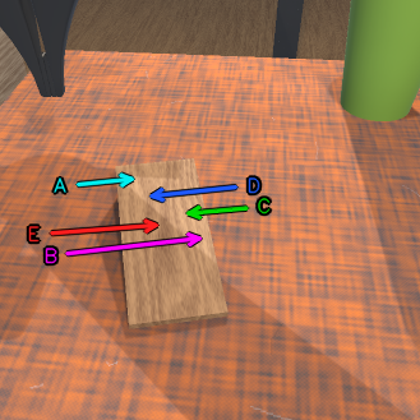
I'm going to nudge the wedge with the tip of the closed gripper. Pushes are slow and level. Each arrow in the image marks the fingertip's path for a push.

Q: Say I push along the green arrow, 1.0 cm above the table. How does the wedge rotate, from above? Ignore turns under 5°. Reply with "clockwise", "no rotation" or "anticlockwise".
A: no rotation
